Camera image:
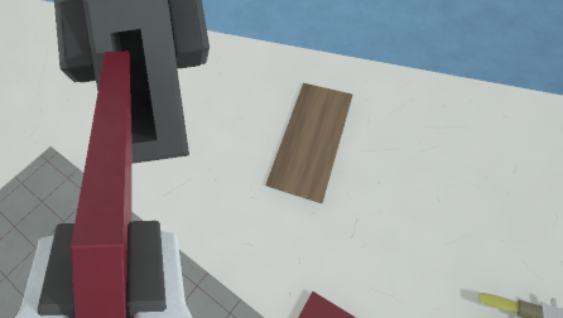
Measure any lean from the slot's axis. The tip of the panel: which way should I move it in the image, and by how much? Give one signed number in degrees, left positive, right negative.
-2°

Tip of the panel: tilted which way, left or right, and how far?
2° to the left

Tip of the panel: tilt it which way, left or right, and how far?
2° to the right

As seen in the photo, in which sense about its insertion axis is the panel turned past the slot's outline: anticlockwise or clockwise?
clockwise

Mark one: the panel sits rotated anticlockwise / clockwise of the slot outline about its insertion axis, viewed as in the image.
clockwise

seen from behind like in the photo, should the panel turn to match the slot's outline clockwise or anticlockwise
anticlockwise

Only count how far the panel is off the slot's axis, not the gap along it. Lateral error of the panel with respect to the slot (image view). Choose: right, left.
Left

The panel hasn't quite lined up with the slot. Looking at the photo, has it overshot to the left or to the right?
It has overshot to the left.

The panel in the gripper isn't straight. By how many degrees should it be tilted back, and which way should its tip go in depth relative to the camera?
5°, tip away from the camera

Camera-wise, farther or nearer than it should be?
Farther

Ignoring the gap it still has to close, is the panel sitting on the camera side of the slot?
No
